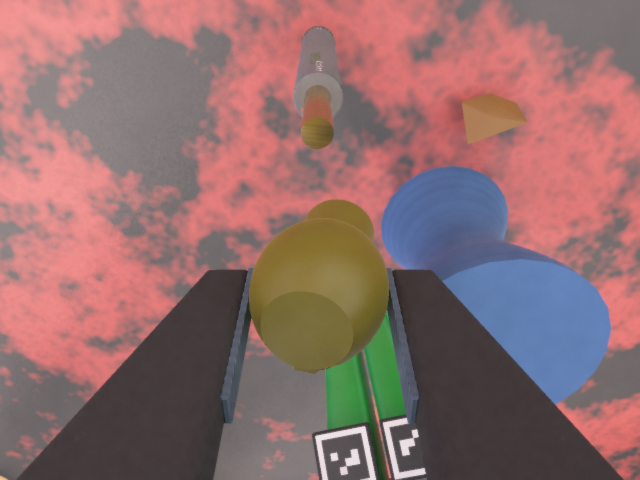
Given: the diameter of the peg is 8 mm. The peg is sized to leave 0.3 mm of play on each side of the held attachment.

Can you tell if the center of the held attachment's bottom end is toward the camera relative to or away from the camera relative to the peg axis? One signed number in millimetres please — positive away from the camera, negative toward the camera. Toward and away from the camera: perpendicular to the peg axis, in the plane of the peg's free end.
10.5

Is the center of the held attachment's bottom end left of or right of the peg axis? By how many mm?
Right, 4.0 mm

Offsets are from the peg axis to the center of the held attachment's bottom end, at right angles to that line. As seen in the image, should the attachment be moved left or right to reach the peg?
Left

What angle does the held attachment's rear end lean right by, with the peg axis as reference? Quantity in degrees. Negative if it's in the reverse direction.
-10

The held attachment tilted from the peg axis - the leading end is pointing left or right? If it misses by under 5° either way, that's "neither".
Right

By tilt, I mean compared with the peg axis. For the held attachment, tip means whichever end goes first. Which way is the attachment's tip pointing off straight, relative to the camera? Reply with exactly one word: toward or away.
away

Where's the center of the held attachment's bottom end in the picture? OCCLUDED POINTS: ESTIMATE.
(338, 232)

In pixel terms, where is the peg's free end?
(317, 133)

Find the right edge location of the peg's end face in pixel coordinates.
(333, 132)

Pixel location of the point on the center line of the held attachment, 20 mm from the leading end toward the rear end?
(322, 282)

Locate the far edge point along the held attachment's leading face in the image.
(338, 263)

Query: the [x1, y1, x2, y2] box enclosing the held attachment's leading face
[303, 198, 374, 263]

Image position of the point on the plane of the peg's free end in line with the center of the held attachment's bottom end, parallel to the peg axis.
(334, 173)
